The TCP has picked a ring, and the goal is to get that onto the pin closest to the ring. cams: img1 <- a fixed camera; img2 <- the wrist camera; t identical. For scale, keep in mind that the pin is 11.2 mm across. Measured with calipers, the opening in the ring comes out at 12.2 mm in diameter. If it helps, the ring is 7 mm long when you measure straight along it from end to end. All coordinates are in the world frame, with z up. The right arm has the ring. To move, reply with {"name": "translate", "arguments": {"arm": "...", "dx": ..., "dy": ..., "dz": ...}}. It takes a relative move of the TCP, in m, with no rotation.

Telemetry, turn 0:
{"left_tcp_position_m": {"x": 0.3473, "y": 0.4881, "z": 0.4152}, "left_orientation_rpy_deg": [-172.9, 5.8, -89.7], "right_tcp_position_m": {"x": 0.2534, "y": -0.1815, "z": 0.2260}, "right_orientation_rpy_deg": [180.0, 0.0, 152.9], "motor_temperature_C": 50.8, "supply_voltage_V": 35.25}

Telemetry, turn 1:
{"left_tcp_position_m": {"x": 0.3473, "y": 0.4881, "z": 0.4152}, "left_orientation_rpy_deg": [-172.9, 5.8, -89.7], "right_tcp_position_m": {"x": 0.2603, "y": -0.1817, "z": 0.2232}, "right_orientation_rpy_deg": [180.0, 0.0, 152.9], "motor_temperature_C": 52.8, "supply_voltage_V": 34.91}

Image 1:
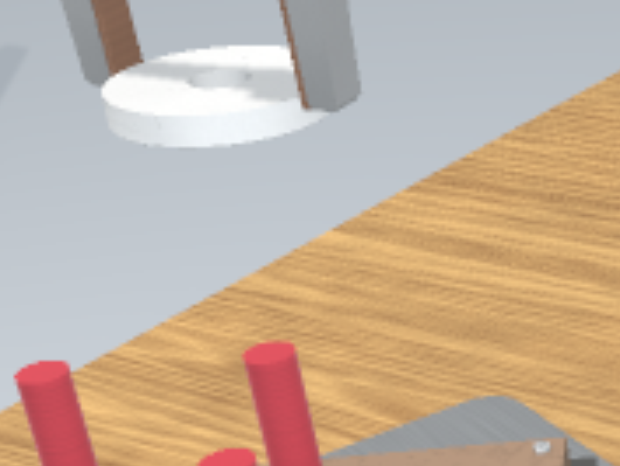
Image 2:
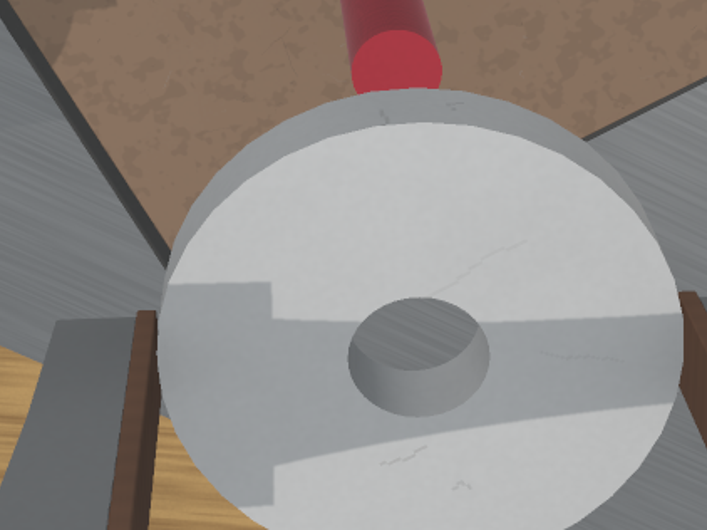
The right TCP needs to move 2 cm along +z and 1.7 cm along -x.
{"name": "translate", "arguments": {"arm": "right", "dx": -0.0170, "dy": 0.0000, "dz": 0.0200}}
